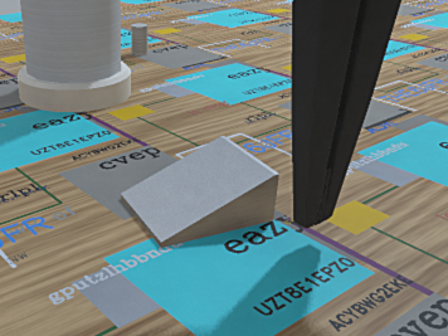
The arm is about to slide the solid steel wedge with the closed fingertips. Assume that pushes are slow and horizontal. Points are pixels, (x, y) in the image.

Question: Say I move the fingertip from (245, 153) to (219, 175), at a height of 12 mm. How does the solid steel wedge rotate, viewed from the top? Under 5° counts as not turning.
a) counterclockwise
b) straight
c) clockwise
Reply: a
